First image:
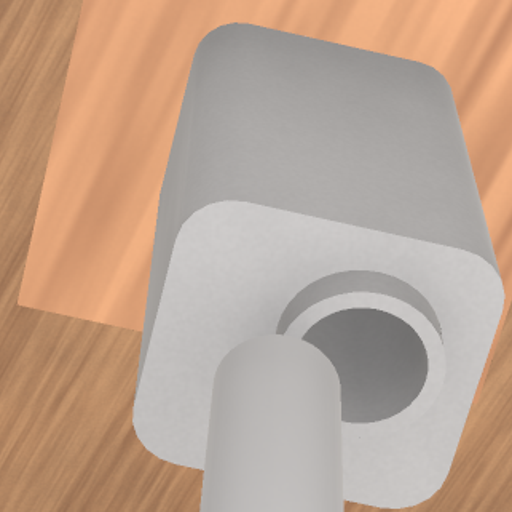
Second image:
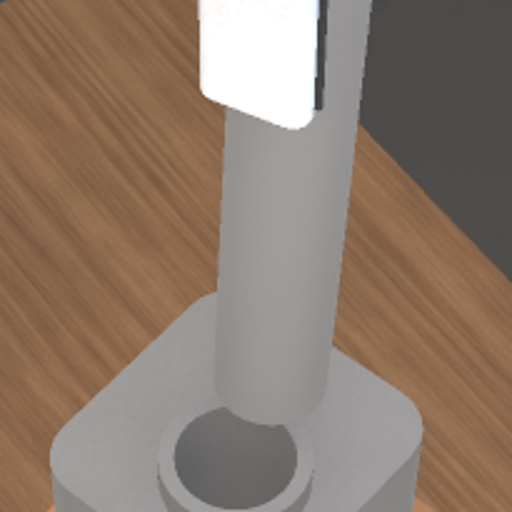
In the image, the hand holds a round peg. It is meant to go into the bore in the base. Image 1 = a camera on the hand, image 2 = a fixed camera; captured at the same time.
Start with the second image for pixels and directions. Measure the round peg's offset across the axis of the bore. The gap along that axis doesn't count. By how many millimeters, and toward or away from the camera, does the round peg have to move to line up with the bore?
9.5 mm toward the camera.

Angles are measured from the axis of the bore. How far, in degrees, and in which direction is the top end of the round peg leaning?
2° to the right

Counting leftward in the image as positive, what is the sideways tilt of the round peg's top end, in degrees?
-2°

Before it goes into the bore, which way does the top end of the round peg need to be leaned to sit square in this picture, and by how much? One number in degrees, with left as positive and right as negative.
2°

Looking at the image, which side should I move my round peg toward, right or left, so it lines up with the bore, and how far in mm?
Left, 4.4 mm

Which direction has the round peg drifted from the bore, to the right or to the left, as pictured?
It has drifted to the right.
